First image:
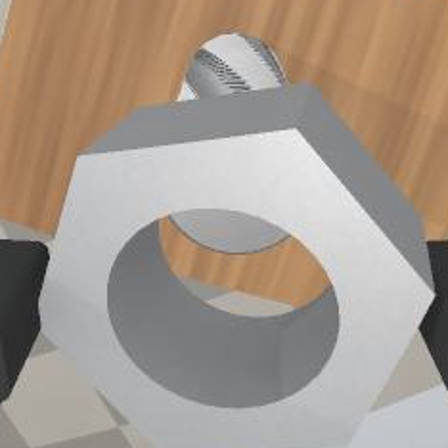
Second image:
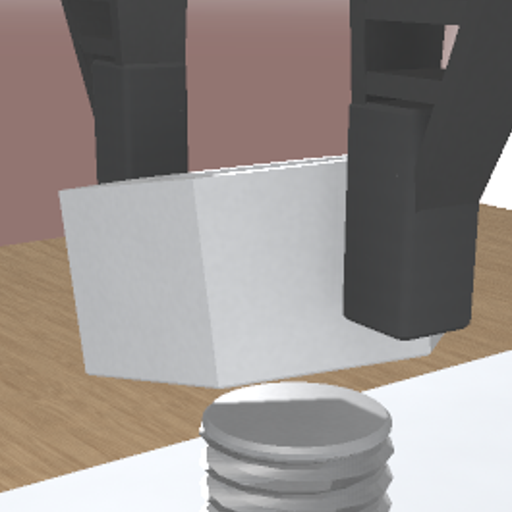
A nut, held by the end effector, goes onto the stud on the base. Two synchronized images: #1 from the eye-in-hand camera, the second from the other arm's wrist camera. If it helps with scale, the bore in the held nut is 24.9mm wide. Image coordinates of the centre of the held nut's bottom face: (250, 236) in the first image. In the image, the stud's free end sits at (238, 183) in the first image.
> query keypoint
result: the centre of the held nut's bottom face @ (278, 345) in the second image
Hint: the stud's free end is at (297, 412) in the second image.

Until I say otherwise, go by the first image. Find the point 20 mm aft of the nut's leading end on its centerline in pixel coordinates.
(220, 314)
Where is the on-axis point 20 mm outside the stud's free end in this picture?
(240, 242)
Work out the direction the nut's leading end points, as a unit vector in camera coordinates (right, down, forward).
[0.18, -0.19, 0.97]
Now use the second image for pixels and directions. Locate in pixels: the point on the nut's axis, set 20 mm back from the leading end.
(258, 170)
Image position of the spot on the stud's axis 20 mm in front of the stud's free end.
(299, 250)
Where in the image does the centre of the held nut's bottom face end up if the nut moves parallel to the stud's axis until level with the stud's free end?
(277, 422)
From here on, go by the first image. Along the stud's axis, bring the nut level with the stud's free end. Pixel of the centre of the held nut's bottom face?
(248, 208)
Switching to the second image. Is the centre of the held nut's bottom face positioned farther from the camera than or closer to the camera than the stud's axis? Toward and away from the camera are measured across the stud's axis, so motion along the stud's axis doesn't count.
closer
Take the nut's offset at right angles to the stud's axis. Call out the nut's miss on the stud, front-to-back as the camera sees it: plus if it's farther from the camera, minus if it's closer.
-3.5 mm
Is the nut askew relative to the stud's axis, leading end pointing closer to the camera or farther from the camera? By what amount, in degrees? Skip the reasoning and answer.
closer, 8.0 deg
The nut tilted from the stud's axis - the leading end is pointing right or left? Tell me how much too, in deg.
right, 7.0 deg
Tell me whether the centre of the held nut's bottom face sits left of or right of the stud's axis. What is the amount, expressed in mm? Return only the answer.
left, 2.3 mm
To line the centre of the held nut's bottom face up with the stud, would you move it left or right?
right
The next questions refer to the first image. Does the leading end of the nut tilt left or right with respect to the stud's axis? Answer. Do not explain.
right
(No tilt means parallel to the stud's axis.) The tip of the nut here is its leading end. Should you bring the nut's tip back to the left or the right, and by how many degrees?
The left, 10.6°
